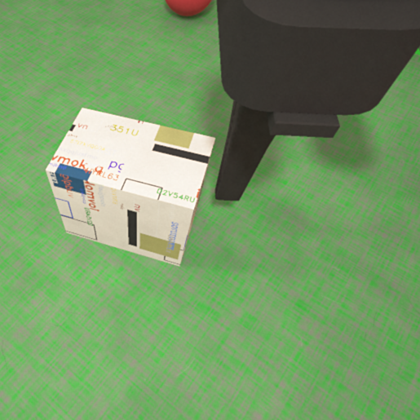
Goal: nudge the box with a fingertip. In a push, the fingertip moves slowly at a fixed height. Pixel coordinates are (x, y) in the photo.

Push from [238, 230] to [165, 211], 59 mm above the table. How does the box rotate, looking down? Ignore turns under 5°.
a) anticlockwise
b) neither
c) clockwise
c
